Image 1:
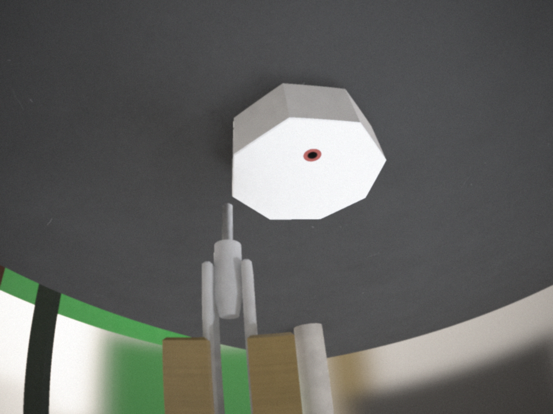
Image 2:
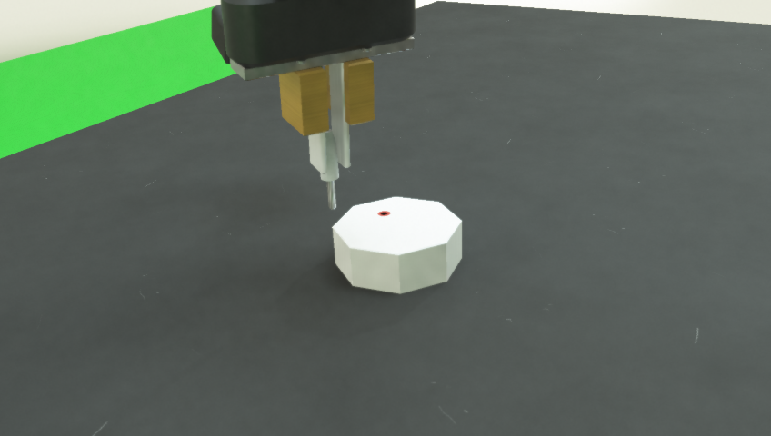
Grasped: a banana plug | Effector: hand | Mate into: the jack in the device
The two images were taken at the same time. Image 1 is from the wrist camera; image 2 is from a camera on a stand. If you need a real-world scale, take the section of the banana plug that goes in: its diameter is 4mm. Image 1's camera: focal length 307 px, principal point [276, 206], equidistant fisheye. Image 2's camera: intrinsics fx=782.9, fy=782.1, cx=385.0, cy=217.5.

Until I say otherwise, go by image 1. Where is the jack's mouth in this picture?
[312, 155]
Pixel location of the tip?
[227, 205]
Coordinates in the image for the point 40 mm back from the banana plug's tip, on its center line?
[228, 304]
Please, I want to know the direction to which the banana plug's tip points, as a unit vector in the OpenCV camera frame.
[-0.09, -0.82, 0.57]
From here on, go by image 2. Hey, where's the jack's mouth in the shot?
[384, 213]
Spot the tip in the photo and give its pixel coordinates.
[332, 208]
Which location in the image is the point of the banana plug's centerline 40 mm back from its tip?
[326, 138]
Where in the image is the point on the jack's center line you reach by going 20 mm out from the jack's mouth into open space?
[382, 181]
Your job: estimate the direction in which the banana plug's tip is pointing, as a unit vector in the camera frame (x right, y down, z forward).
[0.05, 0.90, 0.44]
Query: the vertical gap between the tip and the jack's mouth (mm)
16.4 mm
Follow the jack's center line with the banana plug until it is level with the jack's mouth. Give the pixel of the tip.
[335, 235]
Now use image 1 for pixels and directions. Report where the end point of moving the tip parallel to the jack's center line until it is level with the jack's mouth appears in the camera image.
[227, 173]
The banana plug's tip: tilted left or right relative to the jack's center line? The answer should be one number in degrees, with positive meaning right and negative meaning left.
0.0
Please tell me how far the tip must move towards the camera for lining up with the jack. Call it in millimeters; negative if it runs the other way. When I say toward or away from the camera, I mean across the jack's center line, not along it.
5.9
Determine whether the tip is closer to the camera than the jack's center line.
no
